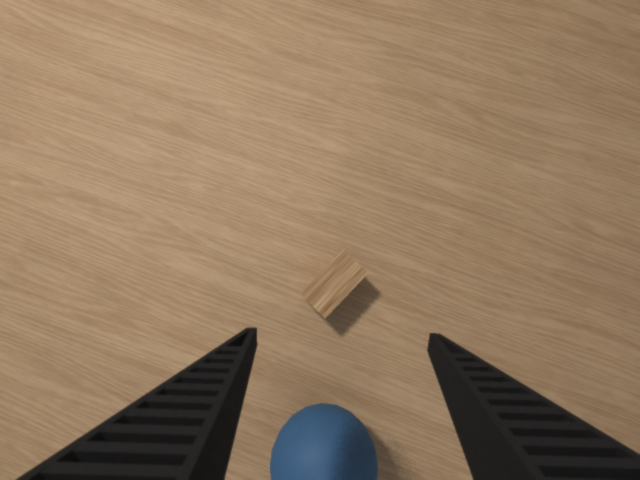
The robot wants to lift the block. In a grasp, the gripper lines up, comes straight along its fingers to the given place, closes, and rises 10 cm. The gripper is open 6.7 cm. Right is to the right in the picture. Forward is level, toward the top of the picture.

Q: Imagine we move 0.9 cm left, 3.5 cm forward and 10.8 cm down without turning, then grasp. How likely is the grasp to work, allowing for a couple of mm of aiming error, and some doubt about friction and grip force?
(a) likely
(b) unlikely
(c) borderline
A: b

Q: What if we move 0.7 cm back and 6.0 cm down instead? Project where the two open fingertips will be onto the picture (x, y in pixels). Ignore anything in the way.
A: [275, 339] and [394, 343]

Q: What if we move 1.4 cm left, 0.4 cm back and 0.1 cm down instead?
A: [222, 347] and [393, 353]

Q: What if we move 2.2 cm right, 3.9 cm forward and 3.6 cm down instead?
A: [313, 252] and [442, 256]

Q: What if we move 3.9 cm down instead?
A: [270, 329] and [402, 333]
